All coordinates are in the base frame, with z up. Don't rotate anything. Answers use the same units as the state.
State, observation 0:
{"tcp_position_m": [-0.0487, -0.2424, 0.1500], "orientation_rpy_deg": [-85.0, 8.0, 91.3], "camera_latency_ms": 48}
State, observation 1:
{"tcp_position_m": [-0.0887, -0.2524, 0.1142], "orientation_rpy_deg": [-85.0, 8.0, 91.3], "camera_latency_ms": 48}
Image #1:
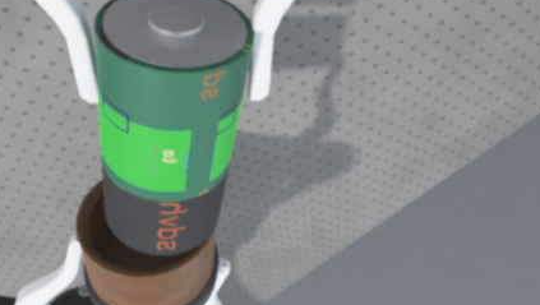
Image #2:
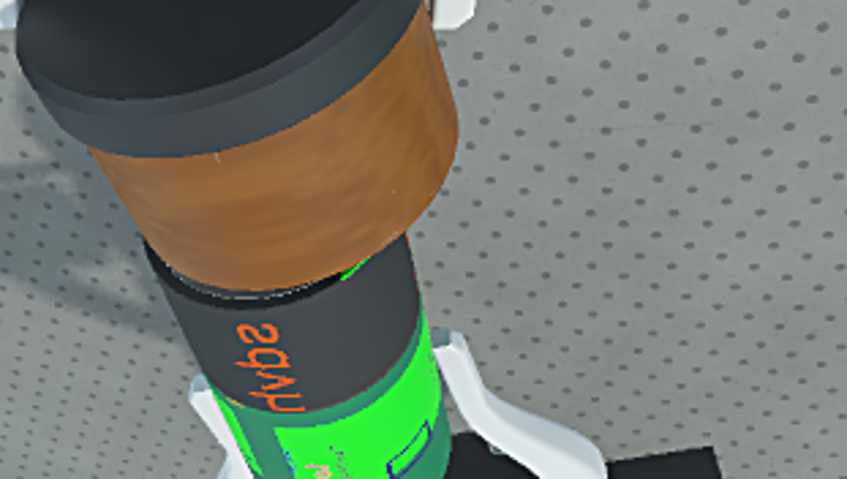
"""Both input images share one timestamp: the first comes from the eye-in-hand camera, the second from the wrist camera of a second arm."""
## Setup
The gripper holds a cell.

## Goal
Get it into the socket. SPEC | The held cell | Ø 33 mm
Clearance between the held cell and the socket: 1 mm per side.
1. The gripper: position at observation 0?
[-0.0487, -0.2424, 0.1500]
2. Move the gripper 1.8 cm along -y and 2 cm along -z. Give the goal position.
[-0.0887, -0.2704, 0.0942]
